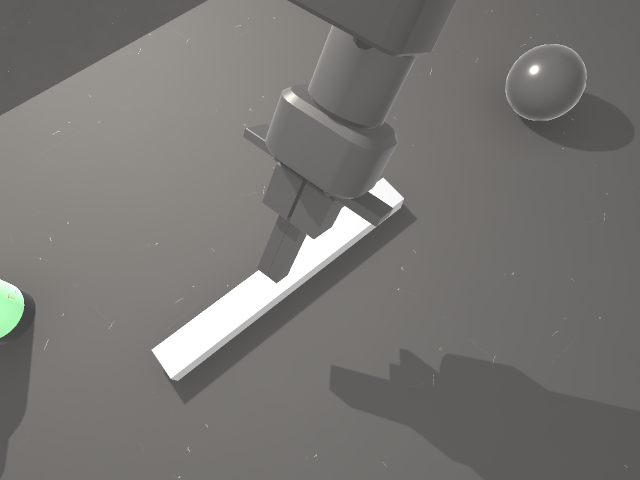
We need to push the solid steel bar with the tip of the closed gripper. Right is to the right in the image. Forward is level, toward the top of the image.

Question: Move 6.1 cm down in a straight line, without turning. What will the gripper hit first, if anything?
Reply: The solid steel bar
